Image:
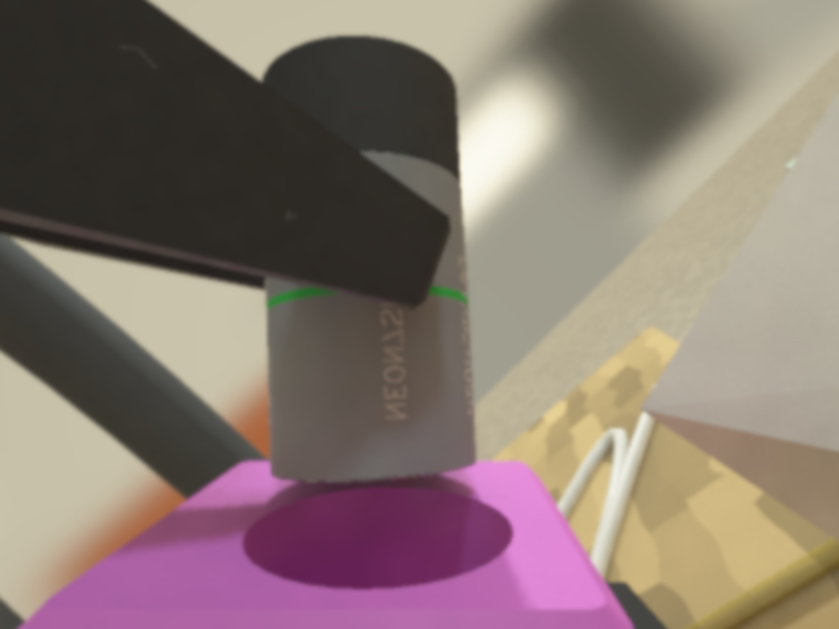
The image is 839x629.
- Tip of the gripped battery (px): (375, 469)
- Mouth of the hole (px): (381, 526)
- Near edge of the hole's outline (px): (382, 588)
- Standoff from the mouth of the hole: 3 mm
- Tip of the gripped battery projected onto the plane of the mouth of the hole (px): (376, 491)
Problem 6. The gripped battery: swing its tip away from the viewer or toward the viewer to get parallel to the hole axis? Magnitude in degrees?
Away, 9°
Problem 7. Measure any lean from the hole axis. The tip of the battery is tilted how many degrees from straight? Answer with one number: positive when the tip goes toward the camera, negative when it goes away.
+9°
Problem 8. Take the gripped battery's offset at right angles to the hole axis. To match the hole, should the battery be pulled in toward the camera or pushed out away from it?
Pulled in
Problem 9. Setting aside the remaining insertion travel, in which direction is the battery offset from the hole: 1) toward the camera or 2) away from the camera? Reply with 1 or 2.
2
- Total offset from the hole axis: 13 mm
